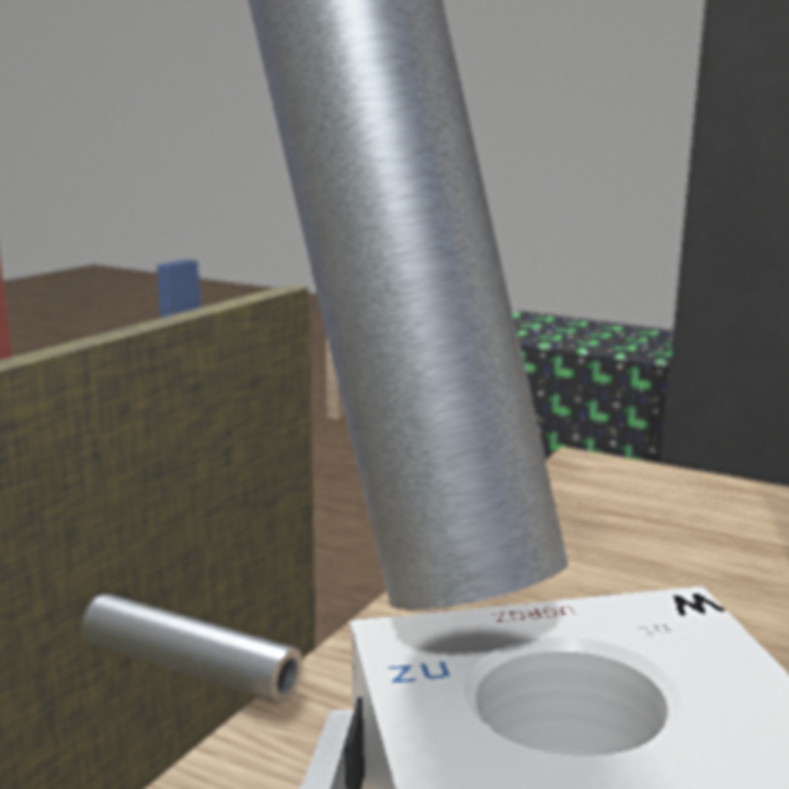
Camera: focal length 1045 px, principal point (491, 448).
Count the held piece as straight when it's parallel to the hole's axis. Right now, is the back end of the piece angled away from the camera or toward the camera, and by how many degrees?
Away from the camera, 15 degrees
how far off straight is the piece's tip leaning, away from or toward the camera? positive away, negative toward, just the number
-15°
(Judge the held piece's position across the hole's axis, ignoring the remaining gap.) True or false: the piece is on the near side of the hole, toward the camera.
False
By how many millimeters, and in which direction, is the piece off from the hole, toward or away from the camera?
10 mm away from the camera
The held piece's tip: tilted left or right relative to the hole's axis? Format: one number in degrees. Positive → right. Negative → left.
+15
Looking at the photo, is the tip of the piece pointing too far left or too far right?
It's pointing too far right.
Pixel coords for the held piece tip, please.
(479, 582)
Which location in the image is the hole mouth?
(572, 690)
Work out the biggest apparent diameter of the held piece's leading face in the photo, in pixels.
183 px
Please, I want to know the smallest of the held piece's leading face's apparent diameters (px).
34 px
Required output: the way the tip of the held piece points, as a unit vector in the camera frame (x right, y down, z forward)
[0.22, 0.97, 0.06]
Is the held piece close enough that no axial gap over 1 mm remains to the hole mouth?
no
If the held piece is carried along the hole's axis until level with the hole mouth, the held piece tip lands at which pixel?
(477, 650)
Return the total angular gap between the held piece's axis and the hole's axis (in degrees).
21°
